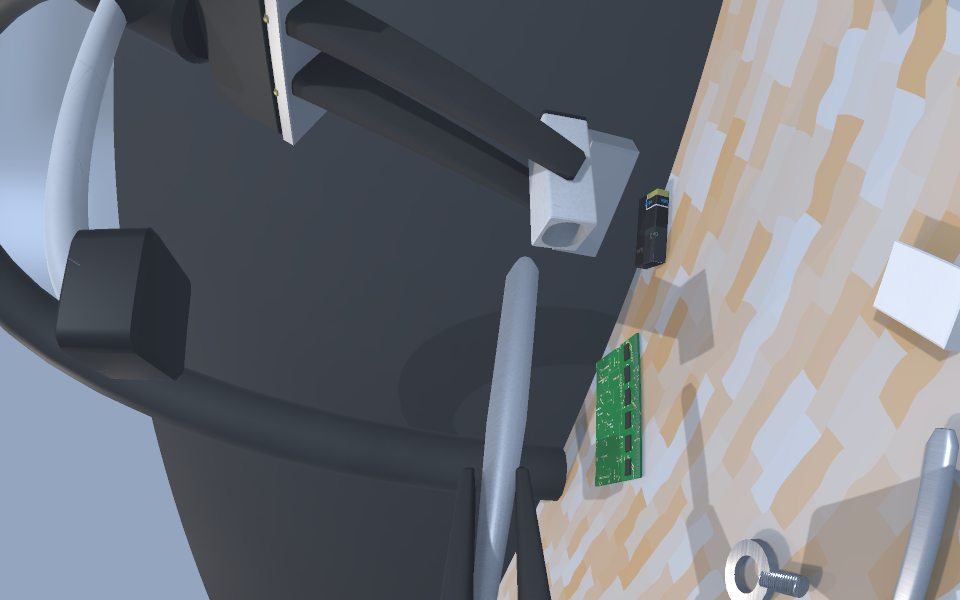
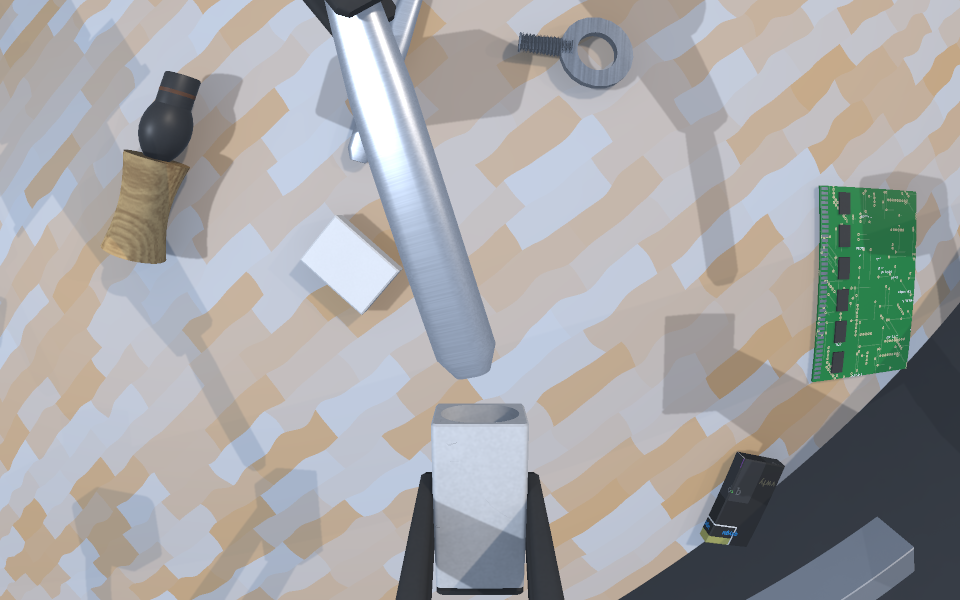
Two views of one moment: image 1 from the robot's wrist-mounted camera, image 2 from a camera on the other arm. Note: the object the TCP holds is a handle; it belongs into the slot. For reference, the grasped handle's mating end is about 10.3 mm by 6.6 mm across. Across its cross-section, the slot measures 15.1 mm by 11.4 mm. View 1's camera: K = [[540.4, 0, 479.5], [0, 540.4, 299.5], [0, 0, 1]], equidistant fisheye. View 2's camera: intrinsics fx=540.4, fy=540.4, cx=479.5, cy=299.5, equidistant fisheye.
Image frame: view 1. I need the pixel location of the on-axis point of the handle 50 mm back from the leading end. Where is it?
(504, 436)
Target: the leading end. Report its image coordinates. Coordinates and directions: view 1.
(523, 264)
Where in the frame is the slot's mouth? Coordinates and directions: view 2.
(479, 413)
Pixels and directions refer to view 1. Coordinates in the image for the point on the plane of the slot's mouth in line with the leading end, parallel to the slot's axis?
(522, 228)
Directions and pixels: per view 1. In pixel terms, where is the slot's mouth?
(563, 235)
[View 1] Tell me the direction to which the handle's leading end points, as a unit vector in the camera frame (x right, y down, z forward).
[0.13, -0.76, 0.64]
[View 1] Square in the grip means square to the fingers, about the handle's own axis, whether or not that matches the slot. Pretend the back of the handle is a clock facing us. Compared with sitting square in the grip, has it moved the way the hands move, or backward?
It has moved the way the hands move, 30°.
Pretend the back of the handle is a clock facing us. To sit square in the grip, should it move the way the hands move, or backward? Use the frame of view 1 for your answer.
It should move backward, 30°.
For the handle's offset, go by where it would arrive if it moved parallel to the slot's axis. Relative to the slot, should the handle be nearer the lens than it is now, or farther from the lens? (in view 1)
Farther
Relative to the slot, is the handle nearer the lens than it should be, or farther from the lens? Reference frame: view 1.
Nearer
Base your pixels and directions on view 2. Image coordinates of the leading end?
(472, 372)
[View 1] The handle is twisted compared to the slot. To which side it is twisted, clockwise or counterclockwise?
Clockwise
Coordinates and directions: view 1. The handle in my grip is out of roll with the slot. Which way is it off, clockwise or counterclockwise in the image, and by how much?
Clockwise, by 15°.
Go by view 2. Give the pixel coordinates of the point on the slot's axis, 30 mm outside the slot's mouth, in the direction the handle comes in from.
(479, 256)
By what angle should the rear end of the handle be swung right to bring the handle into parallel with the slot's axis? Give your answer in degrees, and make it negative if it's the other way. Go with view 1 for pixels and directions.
4
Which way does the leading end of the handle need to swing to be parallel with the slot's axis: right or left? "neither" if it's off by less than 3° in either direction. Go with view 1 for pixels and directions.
Left
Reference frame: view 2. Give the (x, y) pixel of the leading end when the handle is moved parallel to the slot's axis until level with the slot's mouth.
(473, 434)
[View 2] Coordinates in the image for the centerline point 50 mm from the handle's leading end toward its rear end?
(375, 75)
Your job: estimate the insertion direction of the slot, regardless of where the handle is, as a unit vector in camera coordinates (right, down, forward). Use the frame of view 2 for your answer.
[0.00, 1.00, 0.09]
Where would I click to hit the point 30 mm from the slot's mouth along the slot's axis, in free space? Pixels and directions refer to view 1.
(568, 337)
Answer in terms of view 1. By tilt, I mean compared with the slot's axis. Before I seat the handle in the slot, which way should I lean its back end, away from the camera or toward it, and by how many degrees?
Away from the camera, by 20 degrees.
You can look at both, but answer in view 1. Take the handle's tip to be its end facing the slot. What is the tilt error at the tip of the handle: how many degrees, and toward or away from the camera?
20° away from the camera
